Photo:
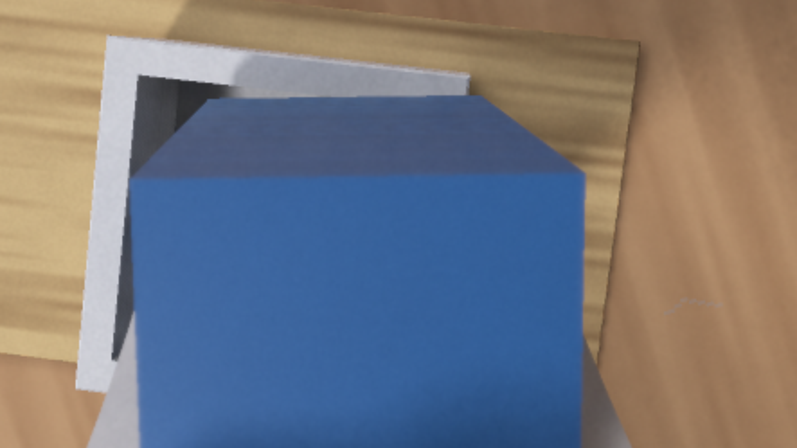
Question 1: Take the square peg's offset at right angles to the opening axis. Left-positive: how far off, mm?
-11.5 mm

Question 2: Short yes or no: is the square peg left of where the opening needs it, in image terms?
No

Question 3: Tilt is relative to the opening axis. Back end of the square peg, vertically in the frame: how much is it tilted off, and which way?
3°, down

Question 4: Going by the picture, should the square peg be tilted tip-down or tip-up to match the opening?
tip-down

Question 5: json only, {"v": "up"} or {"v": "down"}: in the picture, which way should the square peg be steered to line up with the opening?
{"v": "down"}

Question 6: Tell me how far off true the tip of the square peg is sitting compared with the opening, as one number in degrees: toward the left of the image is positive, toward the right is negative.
6°

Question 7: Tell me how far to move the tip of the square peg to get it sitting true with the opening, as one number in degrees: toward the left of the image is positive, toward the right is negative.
-6°

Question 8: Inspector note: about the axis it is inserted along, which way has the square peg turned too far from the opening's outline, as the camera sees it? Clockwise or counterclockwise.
counterclockwise

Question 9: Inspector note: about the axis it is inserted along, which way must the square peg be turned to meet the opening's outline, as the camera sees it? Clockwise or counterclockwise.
clockwise
